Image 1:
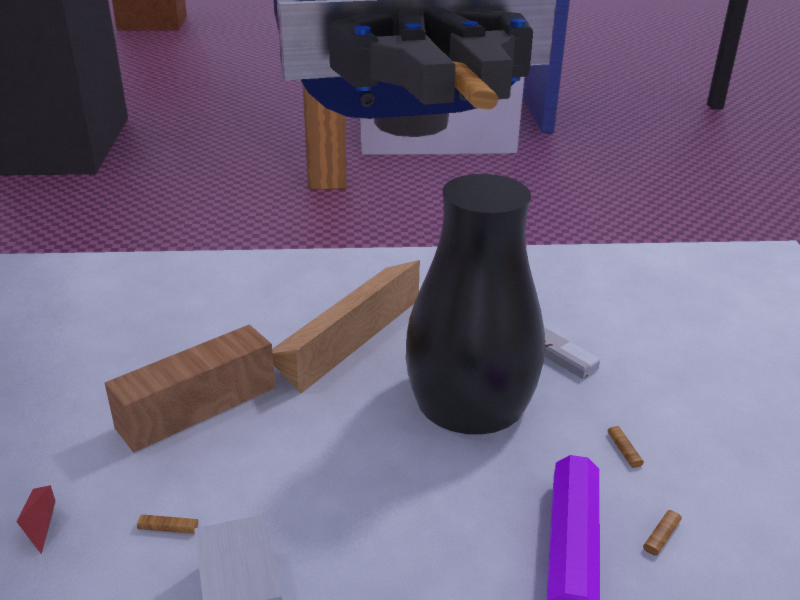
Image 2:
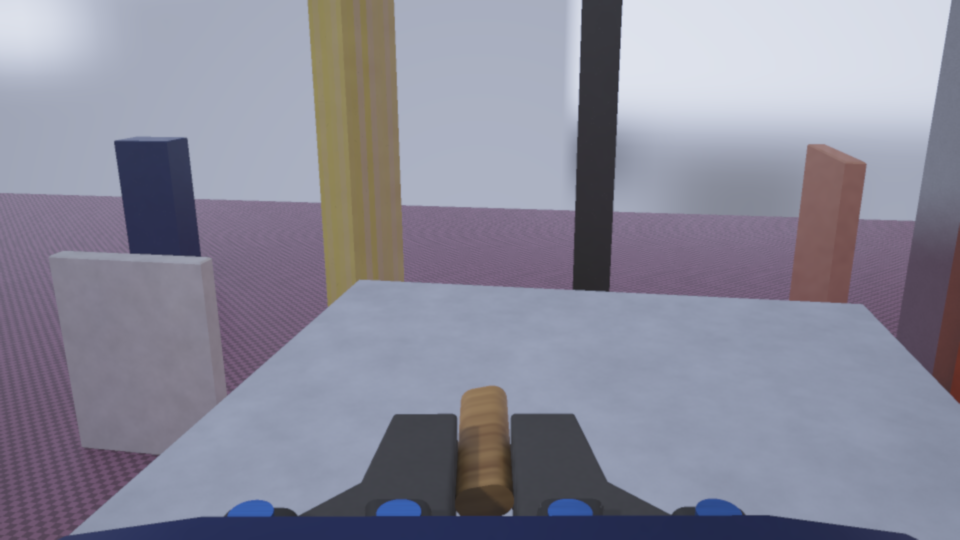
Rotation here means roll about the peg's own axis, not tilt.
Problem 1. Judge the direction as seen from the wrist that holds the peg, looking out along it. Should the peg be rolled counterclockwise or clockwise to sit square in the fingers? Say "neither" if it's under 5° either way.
Clockwise
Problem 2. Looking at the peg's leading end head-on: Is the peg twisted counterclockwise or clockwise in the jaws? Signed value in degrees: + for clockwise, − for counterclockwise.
11
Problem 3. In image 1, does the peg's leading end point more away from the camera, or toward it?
Toward
